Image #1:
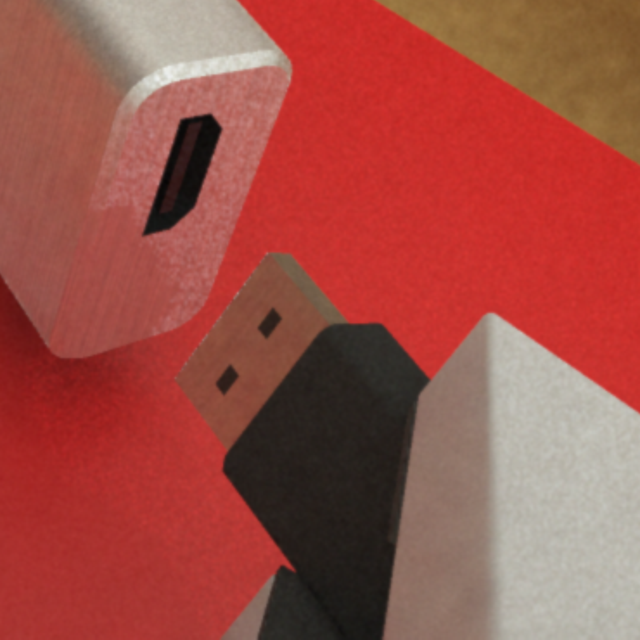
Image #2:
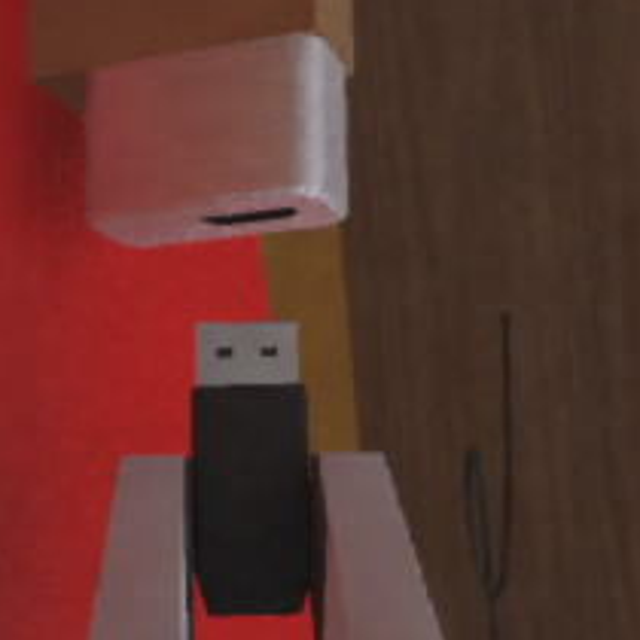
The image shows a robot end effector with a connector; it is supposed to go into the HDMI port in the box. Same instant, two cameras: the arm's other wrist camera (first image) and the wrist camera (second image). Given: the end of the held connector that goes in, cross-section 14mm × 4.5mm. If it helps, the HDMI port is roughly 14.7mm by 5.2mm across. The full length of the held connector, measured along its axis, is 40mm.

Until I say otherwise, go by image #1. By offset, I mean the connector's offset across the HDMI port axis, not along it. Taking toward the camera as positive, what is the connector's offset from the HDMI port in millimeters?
4.3 mm
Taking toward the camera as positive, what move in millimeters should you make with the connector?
-4.3 mm
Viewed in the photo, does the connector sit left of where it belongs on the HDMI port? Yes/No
Yes
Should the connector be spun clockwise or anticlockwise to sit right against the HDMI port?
anticlockwise
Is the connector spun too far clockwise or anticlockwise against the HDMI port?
clockwise
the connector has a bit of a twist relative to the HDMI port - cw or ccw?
cw
